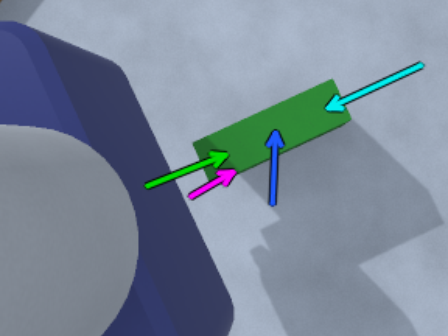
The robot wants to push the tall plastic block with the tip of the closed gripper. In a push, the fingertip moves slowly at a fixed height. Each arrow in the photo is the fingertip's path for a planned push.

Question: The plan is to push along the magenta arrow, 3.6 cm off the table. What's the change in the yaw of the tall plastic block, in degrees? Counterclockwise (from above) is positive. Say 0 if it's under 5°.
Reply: 0
